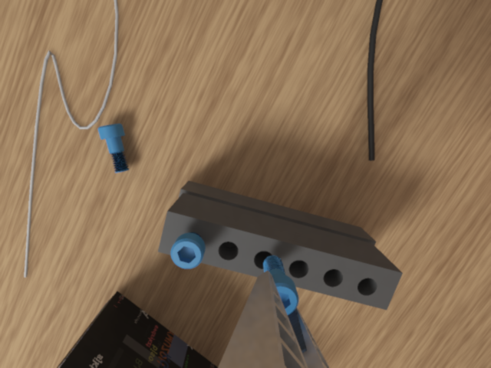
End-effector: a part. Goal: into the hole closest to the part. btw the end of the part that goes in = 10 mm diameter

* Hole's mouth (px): [263, 260]
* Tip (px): [272, 263]
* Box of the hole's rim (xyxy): [253, 251, 273, 269]
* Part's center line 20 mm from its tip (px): [276, 285]
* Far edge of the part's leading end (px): [274, 272]
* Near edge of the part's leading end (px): [271, 255]
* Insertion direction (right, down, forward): [0.00, -0.21, 0.98]
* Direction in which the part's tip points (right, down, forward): [0.00, -0.21, 0.98]
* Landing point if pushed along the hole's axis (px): [271, 258]

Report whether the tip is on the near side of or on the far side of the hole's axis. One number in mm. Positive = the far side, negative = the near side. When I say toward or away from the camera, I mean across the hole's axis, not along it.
0
